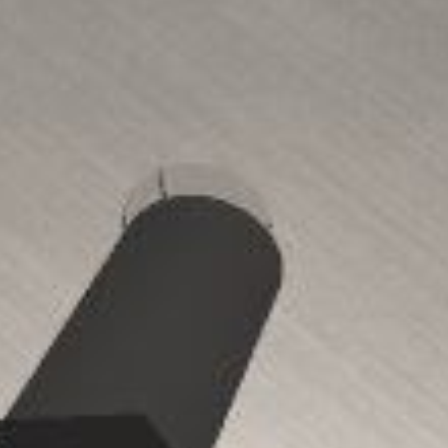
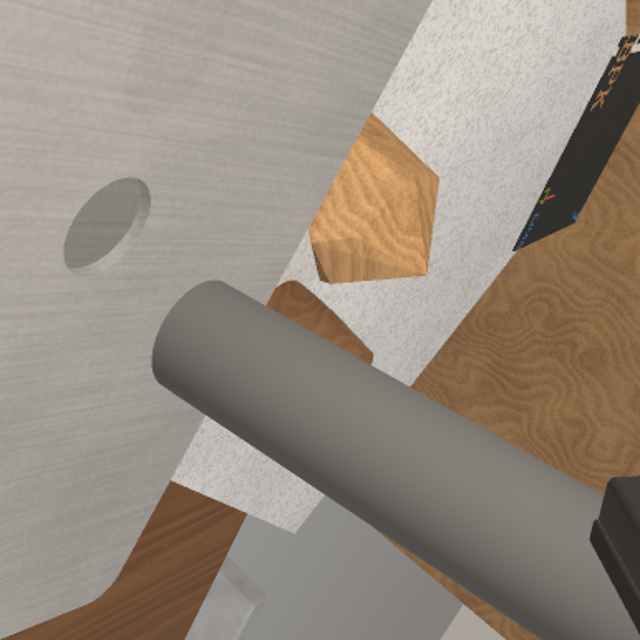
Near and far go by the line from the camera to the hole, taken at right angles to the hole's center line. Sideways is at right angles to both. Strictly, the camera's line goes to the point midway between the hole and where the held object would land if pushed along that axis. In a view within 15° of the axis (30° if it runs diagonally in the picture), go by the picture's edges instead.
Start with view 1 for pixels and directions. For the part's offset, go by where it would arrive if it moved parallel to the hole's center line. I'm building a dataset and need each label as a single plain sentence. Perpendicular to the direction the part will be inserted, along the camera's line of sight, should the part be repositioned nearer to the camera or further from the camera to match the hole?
It should be repositioned further from the camera.
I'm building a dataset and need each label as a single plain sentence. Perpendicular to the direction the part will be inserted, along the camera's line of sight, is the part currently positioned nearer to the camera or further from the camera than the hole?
It is positioned nearer to the camera.
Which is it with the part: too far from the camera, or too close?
Too close to the camera, 2.8 mm.
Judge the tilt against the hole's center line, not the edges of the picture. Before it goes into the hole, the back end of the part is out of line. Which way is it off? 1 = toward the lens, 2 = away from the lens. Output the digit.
2
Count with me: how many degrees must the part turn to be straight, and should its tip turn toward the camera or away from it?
9 degrees, away from the camera.
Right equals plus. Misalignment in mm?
1.8 mm
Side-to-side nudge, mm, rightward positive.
-1.8 mm
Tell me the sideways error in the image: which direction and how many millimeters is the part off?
Right, 1.8 mm
